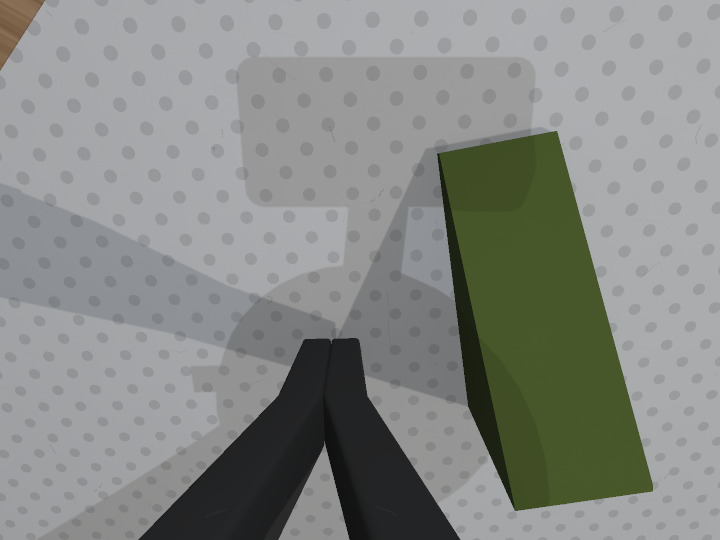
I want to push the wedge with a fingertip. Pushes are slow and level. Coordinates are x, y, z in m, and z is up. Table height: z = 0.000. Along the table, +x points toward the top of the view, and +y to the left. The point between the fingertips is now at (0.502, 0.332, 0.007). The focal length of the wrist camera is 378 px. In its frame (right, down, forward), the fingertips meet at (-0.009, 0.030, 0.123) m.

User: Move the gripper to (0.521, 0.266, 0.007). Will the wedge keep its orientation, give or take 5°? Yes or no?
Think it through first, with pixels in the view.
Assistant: The push goes from (332, 361) to (543, 305).
In the view, it goes mostly right.
The center of mass is at (527, 338). Projected to the push's height, it's at (517, 327).
The push's line passes above the center of mass.
Pushing right, above the center of mass, turns it clockwise.
Answer: No

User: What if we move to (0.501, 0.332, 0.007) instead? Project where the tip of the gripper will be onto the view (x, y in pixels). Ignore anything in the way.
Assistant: (332, 363)
